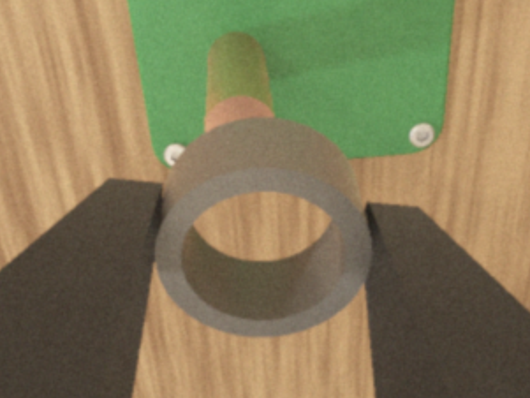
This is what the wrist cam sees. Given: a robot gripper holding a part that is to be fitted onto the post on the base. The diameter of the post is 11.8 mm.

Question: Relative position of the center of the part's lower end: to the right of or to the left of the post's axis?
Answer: right

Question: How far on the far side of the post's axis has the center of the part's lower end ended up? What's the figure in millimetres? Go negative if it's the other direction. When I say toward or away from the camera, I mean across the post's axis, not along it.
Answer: 0.8

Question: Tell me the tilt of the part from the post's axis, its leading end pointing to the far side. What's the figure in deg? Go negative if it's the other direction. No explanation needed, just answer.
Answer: -4.5

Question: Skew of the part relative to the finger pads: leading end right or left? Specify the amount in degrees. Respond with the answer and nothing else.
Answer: 1.3° left

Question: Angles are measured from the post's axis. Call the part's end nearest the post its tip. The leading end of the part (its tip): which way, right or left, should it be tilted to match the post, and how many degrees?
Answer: Left, 2.1°

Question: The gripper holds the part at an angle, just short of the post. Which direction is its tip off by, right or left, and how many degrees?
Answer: Right, 2.1 degrees
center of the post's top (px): [240, 130]
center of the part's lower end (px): [261, 203]
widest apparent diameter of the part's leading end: 194 px
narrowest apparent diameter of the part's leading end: 160 px
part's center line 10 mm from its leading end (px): [263, 248]
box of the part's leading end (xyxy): [164, 116, 357, 277]
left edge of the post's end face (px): [205, 133]
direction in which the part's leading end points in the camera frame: [-0.02, -0.62, 0.79]
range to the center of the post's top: 11.4 cm
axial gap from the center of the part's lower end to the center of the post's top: 23.5 mm
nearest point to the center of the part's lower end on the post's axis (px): [245, 199]
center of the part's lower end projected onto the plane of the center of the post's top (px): [254, 133]
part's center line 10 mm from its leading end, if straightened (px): [265, 243]
